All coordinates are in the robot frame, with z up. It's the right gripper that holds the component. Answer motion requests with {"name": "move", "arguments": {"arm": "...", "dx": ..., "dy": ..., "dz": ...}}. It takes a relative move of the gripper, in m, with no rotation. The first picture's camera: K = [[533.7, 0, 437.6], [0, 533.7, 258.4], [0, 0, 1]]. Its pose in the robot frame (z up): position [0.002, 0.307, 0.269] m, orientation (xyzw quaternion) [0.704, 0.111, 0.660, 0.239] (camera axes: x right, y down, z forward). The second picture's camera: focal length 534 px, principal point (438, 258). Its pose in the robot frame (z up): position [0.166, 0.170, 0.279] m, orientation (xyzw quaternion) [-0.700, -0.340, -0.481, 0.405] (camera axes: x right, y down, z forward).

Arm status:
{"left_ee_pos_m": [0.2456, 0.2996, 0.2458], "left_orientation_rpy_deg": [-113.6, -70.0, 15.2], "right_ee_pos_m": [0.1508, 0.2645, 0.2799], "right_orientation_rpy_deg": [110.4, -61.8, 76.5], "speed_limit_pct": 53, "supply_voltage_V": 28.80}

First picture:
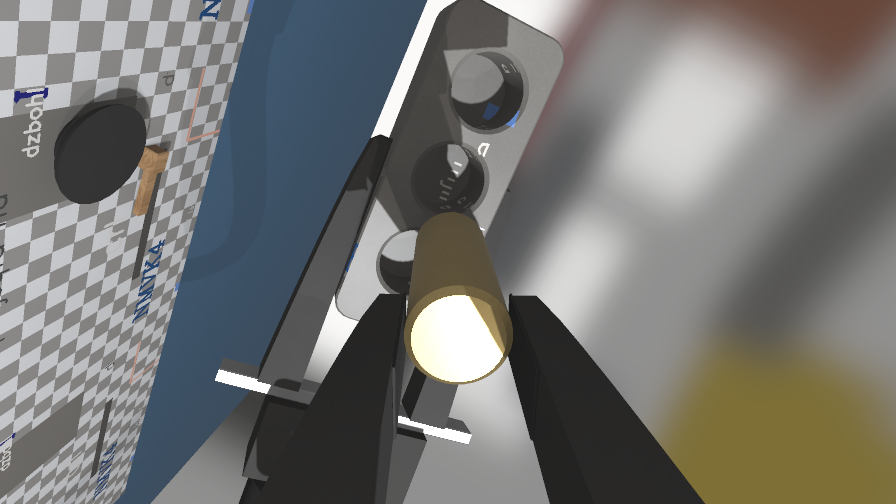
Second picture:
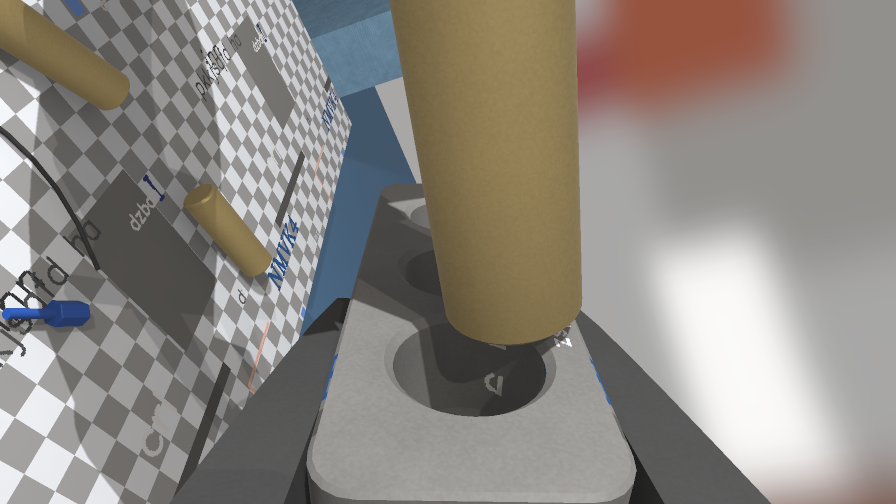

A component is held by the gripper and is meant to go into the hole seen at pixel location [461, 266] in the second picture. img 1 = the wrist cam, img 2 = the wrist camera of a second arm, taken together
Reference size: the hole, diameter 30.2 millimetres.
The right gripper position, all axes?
[0.1508, 0.2645, 0.2799]

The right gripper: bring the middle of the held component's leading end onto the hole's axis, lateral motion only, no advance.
{"name": "move", "arguments": {"arm": "right", "dx": -0.0041, "dy": 0.0236, "dz": -0.0116}}
